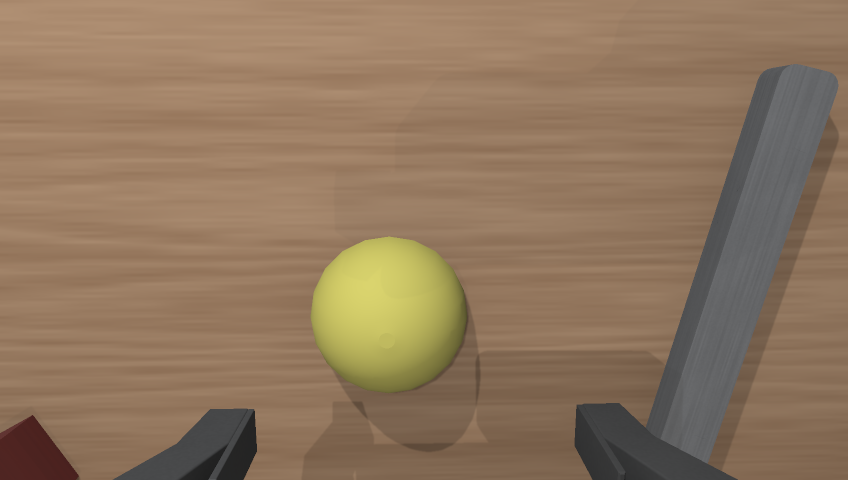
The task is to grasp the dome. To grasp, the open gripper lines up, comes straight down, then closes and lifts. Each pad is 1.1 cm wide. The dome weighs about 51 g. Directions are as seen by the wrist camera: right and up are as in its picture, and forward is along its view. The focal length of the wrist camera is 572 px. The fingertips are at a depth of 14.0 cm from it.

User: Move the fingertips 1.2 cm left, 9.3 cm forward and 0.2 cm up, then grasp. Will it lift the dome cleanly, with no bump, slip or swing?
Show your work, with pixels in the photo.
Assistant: Open fingertips: [293, 348] and [484, 346]
Their height above the table: 2.3 cm
Way in: clear.
The fingers overlap it by 1.2 cm from their tips.
They meet a corner or a slope.
That's too steep for friction to hold.
Answer: No.

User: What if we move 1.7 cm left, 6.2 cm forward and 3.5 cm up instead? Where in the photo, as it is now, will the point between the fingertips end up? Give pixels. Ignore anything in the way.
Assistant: [369, 270]

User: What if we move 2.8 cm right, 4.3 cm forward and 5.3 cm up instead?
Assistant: [505, 218]

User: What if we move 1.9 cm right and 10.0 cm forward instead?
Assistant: [464, 349]
